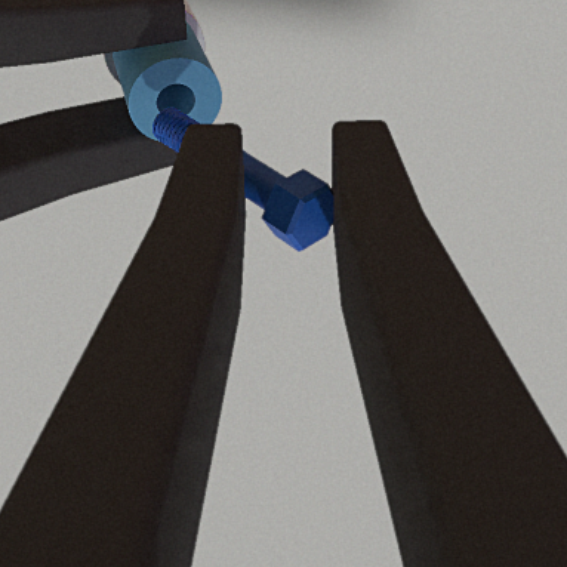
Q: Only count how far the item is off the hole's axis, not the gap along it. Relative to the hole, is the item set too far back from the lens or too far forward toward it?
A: Too far forward toward the lens, 1.2 mm.
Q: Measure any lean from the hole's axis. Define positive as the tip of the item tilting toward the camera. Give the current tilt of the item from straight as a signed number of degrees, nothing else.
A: 9.4
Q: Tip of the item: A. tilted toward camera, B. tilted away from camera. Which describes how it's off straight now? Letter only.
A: A
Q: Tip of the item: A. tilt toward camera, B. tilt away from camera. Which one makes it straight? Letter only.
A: B
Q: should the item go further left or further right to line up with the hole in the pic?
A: further right
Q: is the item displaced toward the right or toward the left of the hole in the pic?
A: toward the left
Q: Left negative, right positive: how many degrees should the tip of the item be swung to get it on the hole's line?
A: 25.4°
